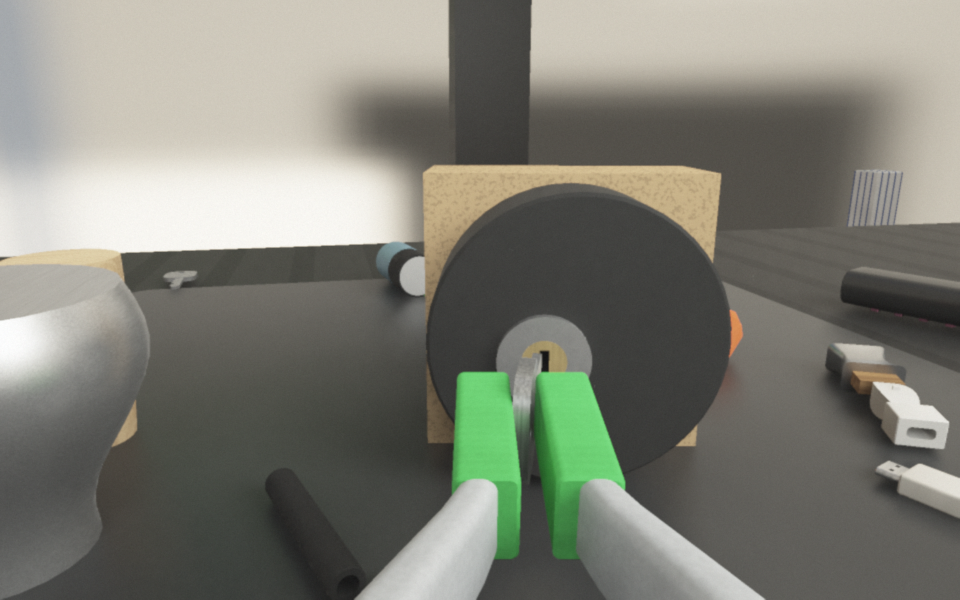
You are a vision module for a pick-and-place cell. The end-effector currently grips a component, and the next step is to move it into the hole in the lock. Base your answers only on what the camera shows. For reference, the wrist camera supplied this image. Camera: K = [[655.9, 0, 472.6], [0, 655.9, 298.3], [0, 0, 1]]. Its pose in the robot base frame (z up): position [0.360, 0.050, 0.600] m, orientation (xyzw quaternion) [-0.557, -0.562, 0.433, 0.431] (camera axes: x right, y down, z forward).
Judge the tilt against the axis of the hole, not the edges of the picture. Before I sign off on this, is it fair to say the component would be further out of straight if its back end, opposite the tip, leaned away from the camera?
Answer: No

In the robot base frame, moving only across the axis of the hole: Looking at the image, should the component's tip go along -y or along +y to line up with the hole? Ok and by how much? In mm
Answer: +y, 3.3 mm

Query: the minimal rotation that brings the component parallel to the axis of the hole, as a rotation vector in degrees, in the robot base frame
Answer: [0, 3, 8]

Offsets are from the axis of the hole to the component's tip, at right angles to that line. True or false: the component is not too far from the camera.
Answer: True

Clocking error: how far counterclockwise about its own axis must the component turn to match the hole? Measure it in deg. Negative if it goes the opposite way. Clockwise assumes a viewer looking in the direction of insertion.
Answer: 0

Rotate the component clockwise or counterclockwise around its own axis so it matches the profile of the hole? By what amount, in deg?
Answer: 0°

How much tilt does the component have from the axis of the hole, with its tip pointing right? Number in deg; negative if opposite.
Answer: 7

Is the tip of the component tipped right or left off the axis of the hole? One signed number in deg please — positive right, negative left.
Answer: 7
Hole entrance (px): (544, 363)
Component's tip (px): (537, 362)
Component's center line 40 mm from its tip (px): (522, 432)
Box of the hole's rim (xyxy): [538, 350, 549, 375]
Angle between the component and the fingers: 13°
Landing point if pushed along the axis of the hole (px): (531, 334)
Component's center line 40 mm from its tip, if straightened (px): (554, 444)
